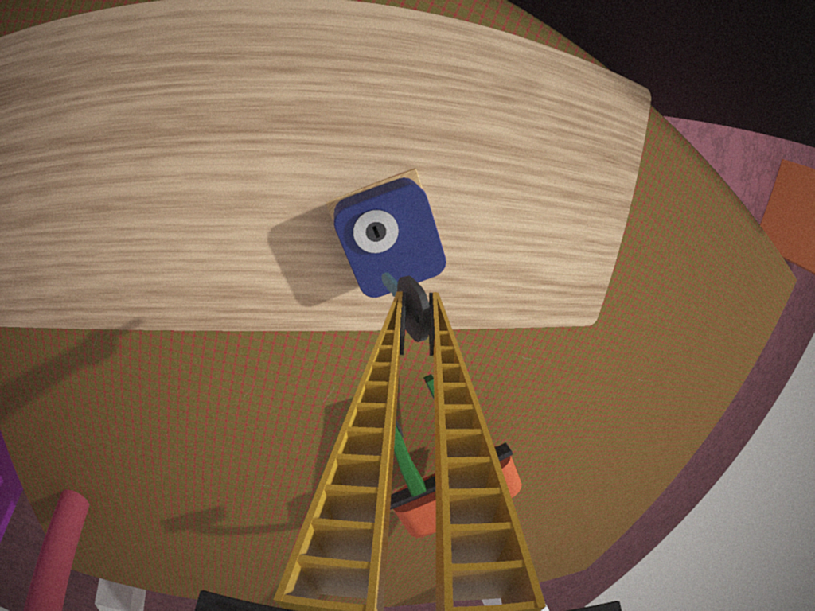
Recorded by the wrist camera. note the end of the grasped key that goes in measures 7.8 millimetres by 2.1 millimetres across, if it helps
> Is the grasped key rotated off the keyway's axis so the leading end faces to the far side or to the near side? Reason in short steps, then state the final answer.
Leading end at (383, 277)
30 mm back along its center line: (409, 305)
If it were straight, that would be at (392, 306)
The difference has a component of 5.9 px to the far side
At about 2.05 px/mm, that's 5.9 / 2.05 = 2.9 mm
Its tail end leans asin(2.9 / 30) = 6° that way, so its leading end points to the near side
So: near side

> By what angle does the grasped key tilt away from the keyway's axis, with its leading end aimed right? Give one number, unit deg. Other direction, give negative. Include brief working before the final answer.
Leading end at (383, 277)
30 mm back along its center line: (409, 305)
If it were straight, that would be at (392, 306)
The difference has a component of 17.1 px right
At about 2.36 px/mm, that's 17.1 / 2.36 = 7.2 mm
Its tail end leans asin(7.2 / 30) = 14° that way, so its leading end points left
So: -14

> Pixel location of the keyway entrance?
(376, 231)

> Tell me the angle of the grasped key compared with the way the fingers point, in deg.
27°

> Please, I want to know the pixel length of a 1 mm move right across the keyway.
1.5

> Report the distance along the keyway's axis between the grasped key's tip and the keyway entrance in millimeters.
70.1 mm

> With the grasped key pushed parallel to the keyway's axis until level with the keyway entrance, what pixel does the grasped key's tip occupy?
(371, 233)
